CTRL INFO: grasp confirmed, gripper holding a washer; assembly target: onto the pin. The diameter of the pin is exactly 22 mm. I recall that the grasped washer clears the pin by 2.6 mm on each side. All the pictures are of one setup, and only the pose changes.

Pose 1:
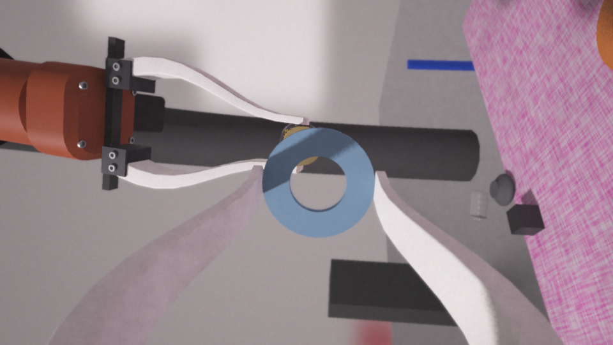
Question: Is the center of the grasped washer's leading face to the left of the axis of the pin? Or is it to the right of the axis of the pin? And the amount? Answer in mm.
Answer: 6.3 mm right
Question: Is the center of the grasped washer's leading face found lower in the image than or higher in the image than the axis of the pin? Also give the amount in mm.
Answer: 15.4 mm lower
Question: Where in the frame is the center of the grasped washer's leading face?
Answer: (318, 182)
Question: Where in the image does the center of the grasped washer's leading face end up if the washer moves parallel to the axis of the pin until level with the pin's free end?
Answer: (313, 173)
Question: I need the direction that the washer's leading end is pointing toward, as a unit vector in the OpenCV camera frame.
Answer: [0.05, -0.21, 0.98]
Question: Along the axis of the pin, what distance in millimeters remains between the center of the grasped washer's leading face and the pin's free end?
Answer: Can't tell exactly when looking along the axis: about 19 to 40 mm. A side view would settle it.

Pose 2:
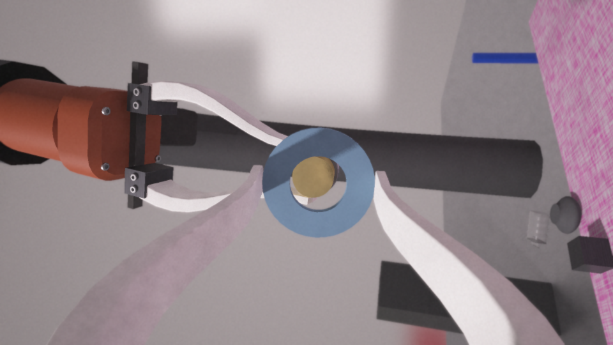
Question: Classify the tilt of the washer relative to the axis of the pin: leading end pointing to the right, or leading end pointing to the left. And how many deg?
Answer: 4 deg left
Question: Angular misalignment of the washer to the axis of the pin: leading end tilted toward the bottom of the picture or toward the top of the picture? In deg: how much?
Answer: 3 deg up
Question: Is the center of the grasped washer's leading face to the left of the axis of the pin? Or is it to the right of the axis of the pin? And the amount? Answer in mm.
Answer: 3.9 mm right
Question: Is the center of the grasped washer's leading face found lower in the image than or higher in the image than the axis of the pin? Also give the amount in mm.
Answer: 0.2 mm higher
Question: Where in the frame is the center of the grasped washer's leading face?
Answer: (318, 182)
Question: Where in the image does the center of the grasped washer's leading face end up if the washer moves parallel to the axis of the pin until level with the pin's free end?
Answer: (320, 177)
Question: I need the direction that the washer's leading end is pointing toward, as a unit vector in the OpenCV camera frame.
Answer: [0.05, -0.21, 0.98]
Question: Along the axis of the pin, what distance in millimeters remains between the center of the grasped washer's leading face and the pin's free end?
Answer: Can't tell exactly when looking along the axis: about 4 to 23 mm. A side view would settle it.

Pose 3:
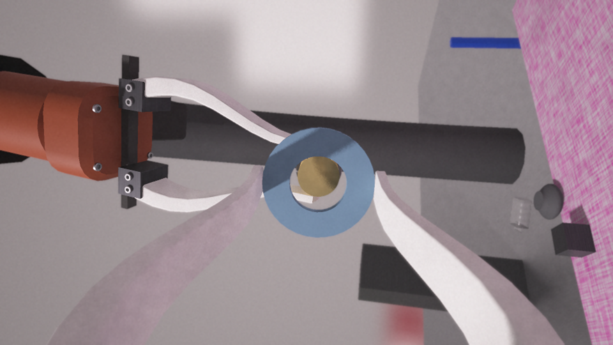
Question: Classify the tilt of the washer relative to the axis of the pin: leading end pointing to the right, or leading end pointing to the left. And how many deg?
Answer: 0 deg
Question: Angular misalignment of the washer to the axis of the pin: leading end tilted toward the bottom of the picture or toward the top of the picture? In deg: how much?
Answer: 0 deg
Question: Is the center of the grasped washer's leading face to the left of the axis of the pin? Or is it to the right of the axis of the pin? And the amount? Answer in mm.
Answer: 0.0 mm
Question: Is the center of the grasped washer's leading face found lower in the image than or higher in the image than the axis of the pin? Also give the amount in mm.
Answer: 0.0 mm
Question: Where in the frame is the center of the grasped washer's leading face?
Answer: (318, 182)
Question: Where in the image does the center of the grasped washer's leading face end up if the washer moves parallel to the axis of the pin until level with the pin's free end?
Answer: (318, 176)
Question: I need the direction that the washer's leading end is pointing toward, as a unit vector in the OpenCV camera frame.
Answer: [0.05, -0.21, 0.98]
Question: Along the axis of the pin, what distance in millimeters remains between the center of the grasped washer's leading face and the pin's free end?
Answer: Can't tell exactly when looking along the axis: about 3 to 22 mm. A side view would settle it.

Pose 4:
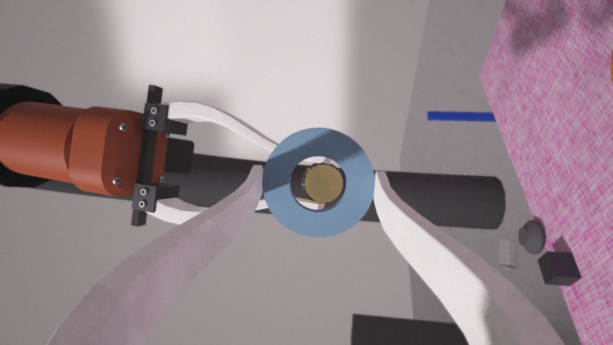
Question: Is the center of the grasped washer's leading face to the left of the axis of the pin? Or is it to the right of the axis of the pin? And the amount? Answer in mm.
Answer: 4.2 mm left
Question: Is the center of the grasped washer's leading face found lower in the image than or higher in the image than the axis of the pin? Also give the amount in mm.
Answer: 1.8 mm higher
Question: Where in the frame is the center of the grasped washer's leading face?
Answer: (318, 182)
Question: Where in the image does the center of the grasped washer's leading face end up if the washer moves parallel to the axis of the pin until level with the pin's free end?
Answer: (316, 180)
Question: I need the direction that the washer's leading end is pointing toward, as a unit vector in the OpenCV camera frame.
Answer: [0.05, -0.21, 0.98]
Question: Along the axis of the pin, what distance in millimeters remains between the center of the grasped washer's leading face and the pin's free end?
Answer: Can't tell exactly when looking along the axis: about 21 to 42 mm. A side view would settle it.

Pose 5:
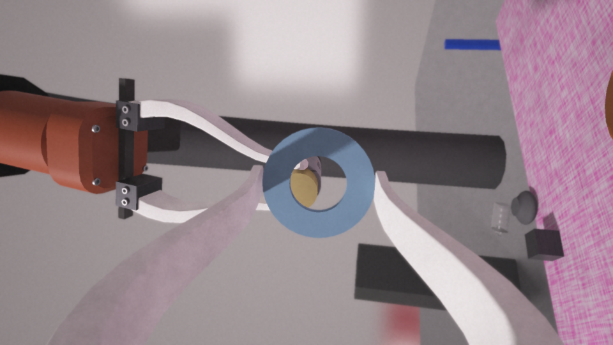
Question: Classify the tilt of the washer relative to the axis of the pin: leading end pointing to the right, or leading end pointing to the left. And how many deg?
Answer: 2 deg right
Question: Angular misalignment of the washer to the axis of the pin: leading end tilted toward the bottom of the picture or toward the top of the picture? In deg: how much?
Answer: 1 deg down
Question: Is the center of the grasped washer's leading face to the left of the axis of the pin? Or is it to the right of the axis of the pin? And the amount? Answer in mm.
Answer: 11.5 mm right
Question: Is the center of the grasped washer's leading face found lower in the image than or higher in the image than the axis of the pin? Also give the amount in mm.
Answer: 12.8 mm higher
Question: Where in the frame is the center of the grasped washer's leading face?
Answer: (318, 182)
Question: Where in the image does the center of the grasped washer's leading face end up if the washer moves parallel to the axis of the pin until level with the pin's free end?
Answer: (318, 170)
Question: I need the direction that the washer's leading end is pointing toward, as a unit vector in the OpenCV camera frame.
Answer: [0.07, -0.19, 0.98]
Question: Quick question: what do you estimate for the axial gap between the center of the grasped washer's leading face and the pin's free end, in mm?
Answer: 28.6
